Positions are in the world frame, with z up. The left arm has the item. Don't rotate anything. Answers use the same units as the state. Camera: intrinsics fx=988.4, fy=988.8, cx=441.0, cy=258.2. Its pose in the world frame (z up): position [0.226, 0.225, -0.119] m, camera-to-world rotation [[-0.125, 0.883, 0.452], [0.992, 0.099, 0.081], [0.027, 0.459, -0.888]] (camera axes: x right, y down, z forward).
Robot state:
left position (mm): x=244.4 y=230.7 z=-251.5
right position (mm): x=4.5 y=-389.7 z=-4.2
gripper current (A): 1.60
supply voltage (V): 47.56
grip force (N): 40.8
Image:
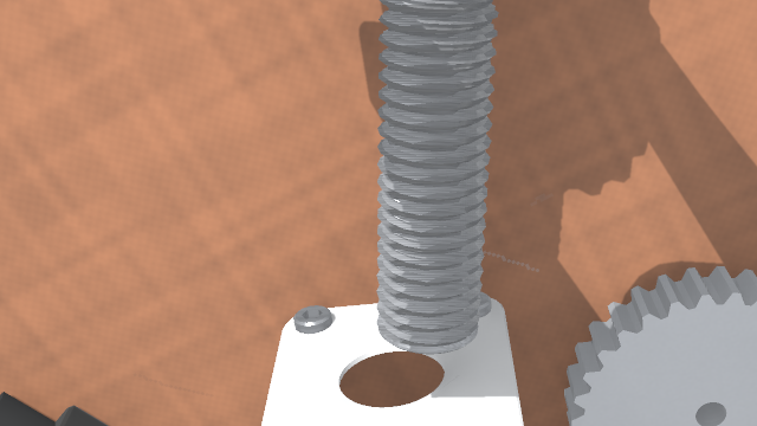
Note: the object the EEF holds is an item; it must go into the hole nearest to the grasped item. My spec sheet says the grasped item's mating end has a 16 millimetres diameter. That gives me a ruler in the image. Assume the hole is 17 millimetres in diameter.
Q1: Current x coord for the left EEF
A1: 244.4 mm

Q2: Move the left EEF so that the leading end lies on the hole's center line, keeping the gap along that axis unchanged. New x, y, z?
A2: x=245.8 y=224.2 z=-252.9
